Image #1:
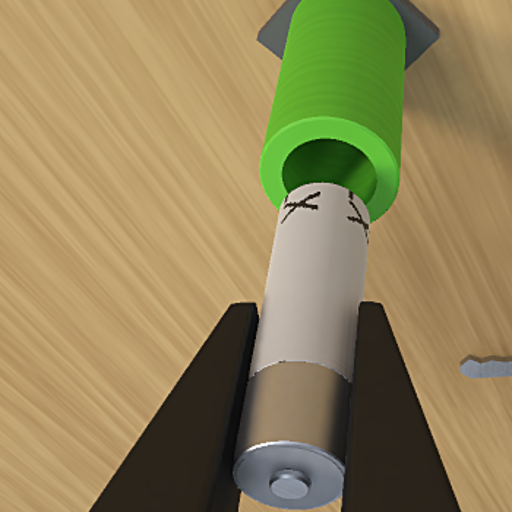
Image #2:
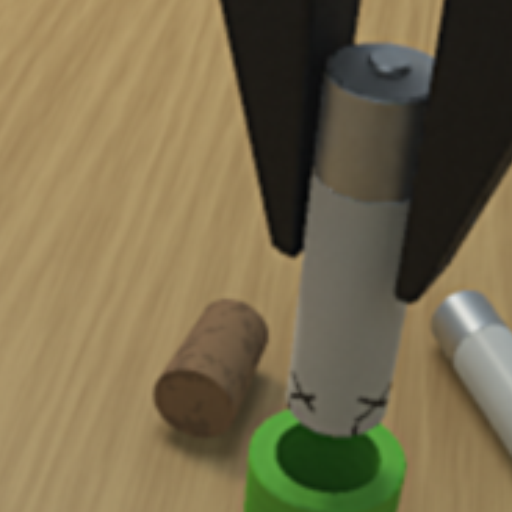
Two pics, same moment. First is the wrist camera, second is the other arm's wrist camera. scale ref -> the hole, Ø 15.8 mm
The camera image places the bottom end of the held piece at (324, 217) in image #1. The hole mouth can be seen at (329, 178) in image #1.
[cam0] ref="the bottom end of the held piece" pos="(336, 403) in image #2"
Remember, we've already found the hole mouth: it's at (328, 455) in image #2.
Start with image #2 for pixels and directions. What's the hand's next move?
It's lined up and straight, so push it straight in.
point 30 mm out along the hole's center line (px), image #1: (313, 305)
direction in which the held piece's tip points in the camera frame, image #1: [0.00, -0.73, 0.68]
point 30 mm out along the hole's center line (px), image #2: (354, 288)
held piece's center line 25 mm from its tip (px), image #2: (359, 255)
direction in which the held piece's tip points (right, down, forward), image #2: [-0.07, 0.69, 0.72]
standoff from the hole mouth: 10.1 mm
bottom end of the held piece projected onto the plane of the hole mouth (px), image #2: (328, 455)
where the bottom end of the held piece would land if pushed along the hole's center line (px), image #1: (329, 179)
